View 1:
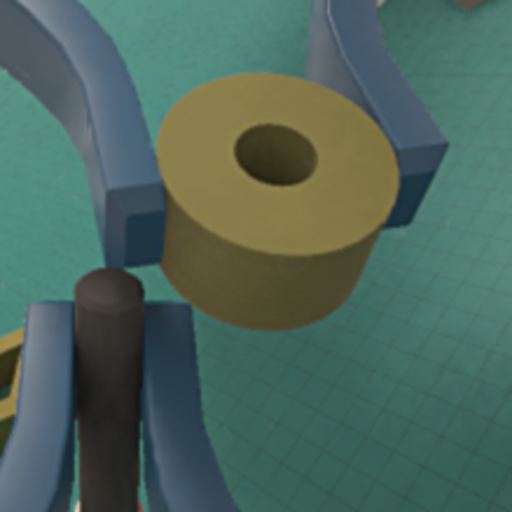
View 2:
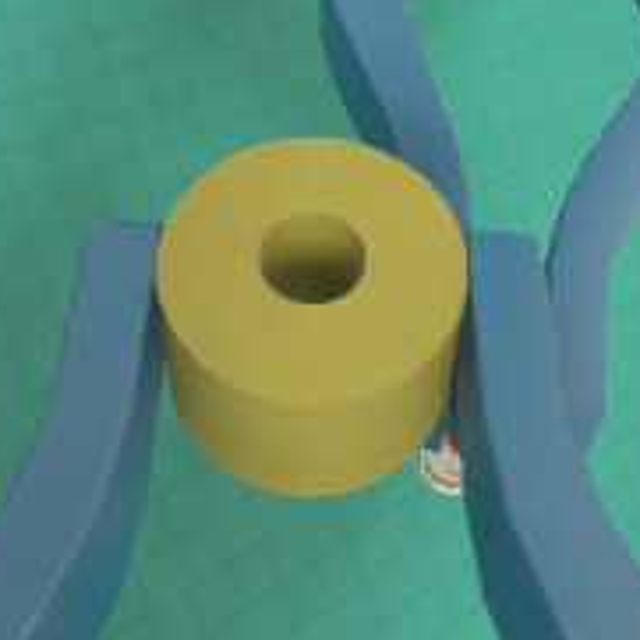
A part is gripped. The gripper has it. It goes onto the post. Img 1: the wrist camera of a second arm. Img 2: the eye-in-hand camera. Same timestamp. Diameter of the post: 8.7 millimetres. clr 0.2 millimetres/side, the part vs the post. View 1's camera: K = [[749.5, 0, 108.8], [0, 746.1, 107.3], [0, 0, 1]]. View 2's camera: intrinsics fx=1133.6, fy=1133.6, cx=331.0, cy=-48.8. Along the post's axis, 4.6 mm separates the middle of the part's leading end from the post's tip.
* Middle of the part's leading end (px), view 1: (254, 236)
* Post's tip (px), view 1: (109, 284)
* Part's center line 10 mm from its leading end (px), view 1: (267, 186)
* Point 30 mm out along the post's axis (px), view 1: (109, 56)
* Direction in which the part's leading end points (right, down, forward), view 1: [0.00, 0.70, 0.72]
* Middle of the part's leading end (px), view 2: (309, 355)
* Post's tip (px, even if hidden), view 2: (504, 361)
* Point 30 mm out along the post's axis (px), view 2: (544, 289)
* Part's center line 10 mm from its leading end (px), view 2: (311, 295)
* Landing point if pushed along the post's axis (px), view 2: (312, 364)
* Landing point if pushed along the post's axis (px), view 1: (251, 266)
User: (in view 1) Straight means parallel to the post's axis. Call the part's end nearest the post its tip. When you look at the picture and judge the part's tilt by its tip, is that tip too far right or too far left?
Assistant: The tip is too far left.
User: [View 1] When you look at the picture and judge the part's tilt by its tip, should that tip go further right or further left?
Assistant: The tip should go further right.
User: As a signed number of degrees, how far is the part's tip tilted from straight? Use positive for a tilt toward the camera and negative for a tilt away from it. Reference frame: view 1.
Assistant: -20°
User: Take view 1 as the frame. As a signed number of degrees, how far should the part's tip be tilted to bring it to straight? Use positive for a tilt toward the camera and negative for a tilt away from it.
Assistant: +20°
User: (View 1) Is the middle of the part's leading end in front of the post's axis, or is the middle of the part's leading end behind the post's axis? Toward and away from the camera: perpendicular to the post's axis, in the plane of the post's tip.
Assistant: Behind
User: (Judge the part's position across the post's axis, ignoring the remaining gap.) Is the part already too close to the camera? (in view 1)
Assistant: No
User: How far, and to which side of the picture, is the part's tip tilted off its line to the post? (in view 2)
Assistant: 4° to the left
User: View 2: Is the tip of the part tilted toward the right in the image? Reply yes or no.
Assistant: no
